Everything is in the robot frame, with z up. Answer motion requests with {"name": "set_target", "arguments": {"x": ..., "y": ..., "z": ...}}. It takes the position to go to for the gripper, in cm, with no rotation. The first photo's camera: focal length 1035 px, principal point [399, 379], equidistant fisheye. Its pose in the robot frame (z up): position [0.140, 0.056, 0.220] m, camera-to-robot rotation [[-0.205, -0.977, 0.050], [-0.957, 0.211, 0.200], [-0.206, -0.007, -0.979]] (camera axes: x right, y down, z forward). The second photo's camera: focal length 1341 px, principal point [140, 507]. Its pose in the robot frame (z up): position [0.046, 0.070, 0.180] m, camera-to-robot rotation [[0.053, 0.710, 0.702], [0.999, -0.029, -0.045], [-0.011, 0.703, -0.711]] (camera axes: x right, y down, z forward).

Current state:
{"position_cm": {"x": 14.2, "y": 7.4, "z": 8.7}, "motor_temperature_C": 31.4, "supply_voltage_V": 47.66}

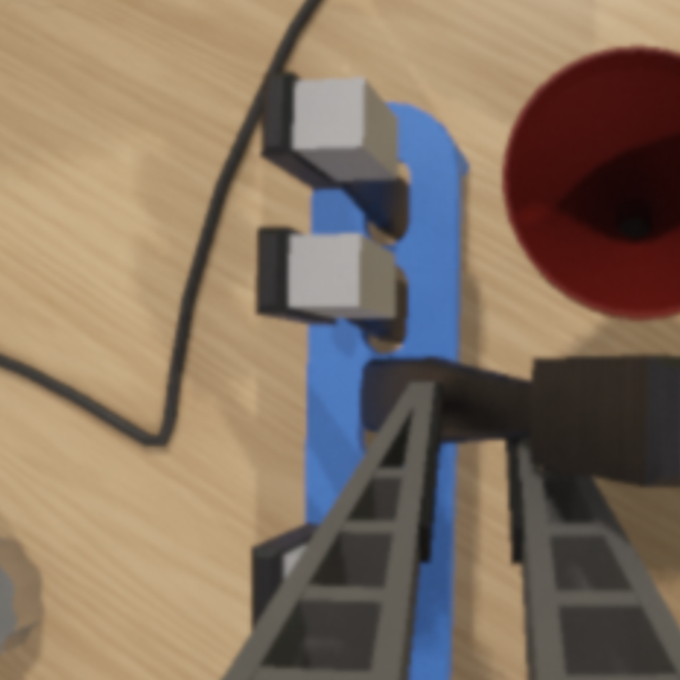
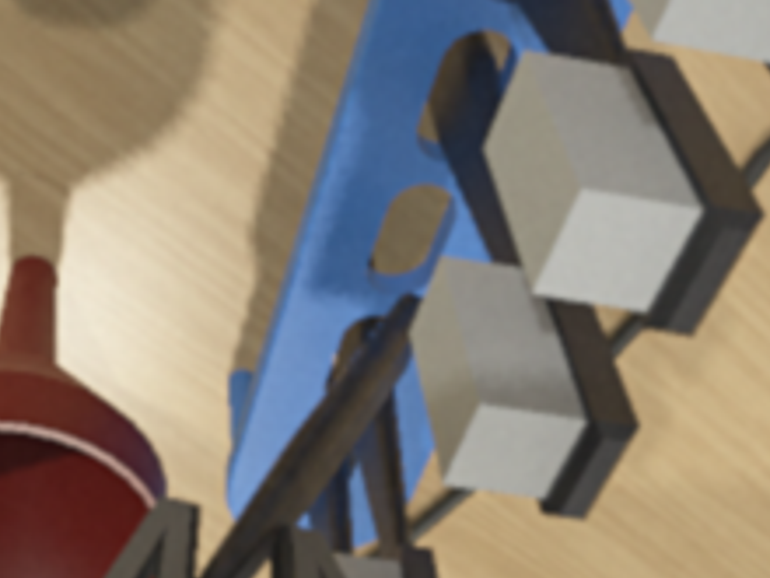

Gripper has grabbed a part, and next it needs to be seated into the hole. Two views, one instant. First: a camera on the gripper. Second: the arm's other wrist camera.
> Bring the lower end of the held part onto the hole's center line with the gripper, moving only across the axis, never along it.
{"name": "set_target", "arguments": {"x": 13.8, "y": 7.5, "z": 8.7}}
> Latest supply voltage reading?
47.66 V
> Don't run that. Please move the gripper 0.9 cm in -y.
{"name": "set_target", "arguments": {"x": 14.2, "y": 6.5, "z": 8.7}}
